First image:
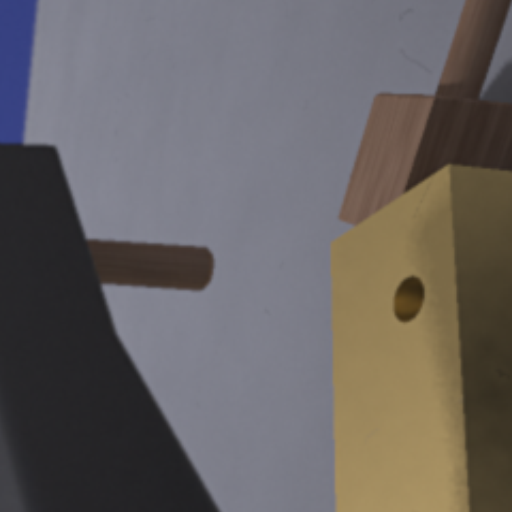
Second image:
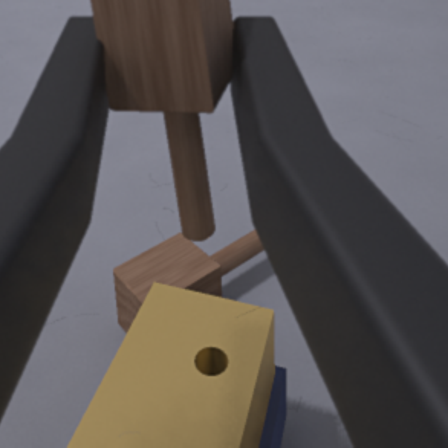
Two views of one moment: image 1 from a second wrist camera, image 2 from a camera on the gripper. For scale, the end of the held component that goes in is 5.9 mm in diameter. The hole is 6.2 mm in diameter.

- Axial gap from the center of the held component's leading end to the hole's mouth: 25.4 mm
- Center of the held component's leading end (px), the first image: (208, 269)

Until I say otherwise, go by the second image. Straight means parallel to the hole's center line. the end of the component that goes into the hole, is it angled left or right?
right
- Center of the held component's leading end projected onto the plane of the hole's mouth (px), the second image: (205, 351)

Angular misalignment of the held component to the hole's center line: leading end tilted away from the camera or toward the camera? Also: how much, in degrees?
0.7 degrees toward

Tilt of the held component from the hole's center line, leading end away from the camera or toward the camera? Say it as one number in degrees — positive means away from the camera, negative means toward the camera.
-0.7
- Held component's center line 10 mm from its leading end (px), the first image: (131, 264)
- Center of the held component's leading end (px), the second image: (199, 233)

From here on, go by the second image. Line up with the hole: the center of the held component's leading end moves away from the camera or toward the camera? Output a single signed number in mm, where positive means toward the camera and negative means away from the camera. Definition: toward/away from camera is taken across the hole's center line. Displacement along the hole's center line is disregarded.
+2.1

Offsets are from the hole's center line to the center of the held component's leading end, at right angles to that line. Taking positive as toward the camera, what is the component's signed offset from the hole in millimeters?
-2.1 mm
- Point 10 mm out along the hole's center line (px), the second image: (209, 315)
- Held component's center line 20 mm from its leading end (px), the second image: (183, 128)
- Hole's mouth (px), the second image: (211, 361)
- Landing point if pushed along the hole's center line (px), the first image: (399, 291)
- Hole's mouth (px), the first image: (408, 299)

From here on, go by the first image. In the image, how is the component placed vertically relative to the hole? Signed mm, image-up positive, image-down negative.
+0.9 mm

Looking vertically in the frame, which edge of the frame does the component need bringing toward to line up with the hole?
The bottom edge
